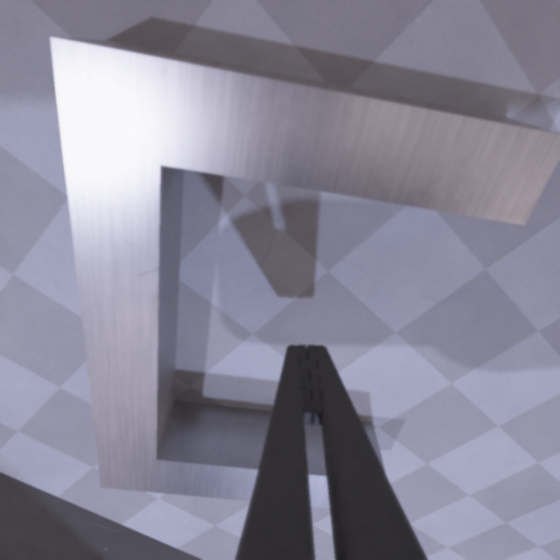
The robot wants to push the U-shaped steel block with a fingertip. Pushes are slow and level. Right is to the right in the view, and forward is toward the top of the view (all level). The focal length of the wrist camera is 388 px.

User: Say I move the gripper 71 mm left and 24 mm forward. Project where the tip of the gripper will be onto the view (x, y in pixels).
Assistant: (51, 284)

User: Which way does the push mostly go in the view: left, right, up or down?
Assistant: left

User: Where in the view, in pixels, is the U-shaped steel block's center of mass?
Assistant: (227, 326)

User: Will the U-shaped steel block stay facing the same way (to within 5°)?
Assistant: Yes.
